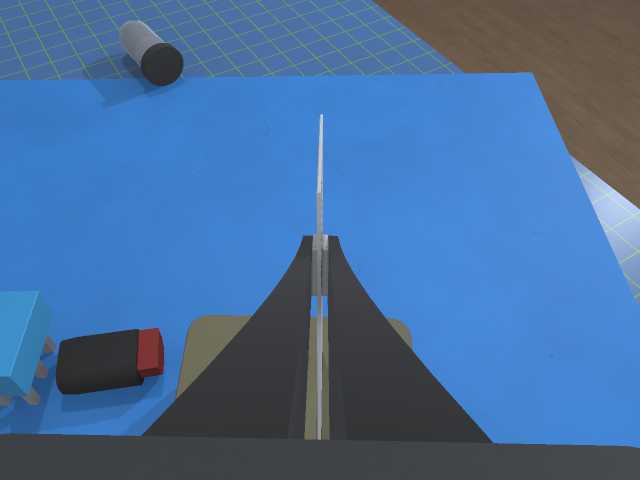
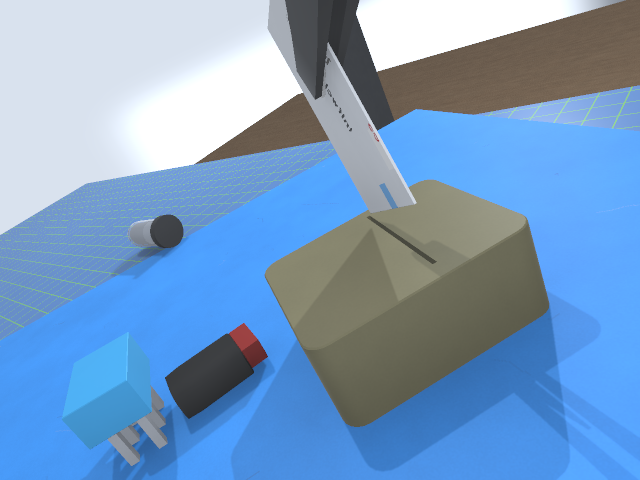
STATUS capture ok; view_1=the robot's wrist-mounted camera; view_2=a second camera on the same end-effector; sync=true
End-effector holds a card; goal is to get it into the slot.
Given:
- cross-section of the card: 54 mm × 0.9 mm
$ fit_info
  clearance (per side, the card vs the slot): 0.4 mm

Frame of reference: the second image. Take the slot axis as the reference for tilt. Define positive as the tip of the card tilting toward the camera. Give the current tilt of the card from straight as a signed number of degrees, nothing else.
20

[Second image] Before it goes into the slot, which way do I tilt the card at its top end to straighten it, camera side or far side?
Camera side

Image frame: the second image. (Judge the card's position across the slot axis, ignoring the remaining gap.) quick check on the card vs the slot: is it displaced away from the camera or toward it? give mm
toward the camera, 4 mm

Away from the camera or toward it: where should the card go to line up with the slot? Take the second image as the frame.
Away from it

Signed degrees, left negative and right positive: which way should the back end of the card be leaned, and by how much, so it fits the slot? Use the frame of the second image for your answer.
+7°

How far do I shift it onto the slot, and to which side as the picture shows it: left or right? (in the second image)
1 mm to the left
